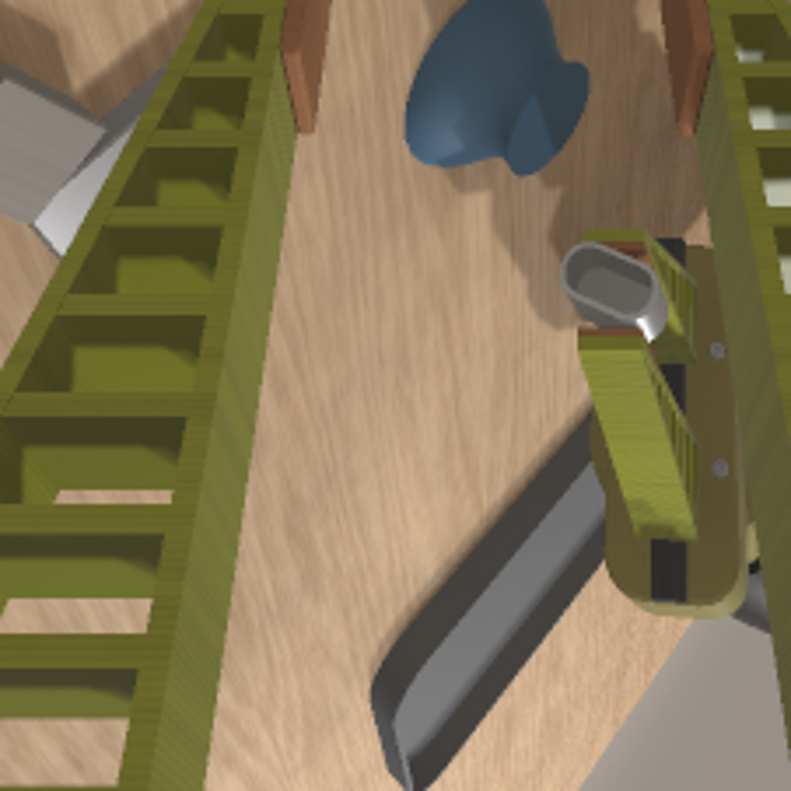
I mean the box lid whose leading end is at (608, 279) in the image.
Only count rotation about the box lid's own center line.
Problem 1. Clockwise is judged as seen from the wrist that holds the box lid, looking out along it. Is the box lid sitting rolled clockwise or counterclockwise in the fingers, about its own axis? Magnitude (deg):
counterclockwise, 24°
